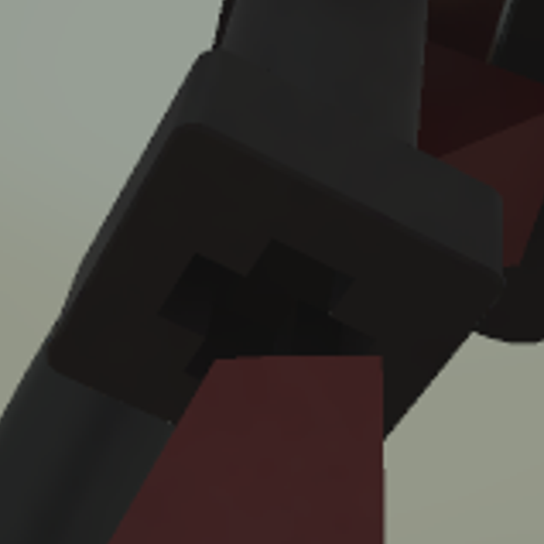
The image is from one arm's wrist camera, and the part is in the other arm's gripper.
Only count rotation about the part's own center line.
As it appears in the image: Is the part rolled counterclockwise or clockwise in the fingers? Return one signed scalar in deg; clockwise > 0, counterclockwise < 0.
15
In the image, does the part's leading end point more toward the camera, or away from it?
Toward
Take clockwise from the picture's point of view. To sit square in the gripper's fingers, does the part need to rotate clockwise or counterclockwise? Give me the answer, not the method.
Counterclockwise
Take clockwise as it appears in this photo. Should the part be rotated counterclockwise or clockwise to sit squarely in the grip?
Counterclockwise
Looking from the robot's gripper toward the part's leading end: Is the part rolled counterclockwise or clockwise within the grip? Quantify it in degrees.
Counterclockwise, 15°
